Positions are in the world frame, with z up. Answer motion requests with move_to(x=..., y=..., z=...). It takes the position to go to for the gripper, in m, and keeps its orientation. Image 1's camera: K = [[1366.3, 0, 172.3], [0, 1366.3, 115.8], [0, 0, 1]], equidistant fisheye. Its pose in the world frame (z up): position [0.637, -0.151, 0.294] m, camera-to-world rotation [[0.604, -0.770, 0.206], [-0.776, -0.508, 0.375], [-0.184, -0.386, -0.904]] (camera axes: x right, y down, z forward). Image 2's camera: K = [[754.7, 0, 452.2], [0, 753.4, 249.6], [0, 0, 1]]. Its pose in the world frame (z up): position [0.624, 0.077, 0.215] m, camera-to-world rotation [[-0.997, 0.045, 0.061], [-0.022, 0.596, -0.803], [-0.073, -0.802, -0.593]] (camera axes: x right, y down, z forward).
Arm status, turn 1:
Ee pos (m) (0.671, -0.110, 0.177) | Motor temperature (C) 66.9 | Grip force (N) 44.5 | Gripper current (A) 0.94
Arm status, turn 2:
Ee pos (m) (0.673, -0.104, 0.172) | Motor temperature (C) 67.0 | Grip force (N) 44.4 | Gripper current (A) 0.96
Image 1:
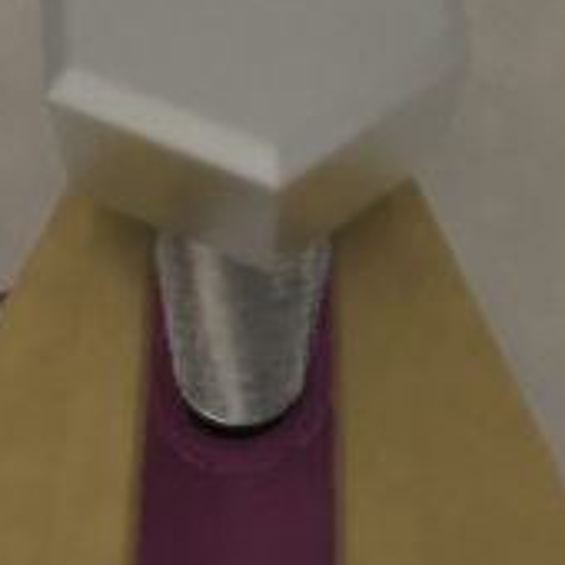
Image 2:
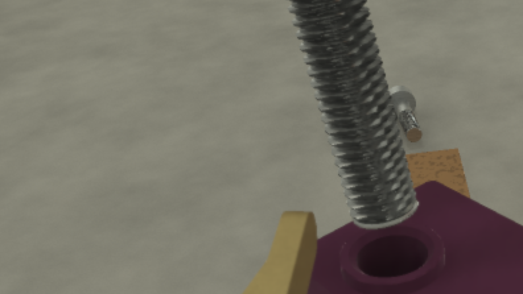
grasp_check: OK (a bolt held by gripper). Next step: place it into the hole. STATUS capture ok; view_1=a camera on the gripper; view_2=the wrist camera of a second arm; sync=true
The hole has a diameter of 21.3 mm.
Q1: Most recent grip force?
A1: 44.4 N

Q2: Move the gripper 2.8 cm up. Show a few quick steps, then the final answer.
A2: Now at (0.673, -0.104, 0.172)
Move by (0.000, 0.000, 0.028)
x: 0.673 + 0.000 = 0.673
y: -0.104 + 0.000 = -0.104
z: 0.172 + 0.028 = 0.200
Final answer: move_to(x=0.673, y=-0.104, z=0.200)

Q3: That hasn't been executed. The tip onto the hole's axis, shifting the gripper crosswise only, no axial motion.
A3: move_to(x=0.672, y=-0.101, z=0.172)
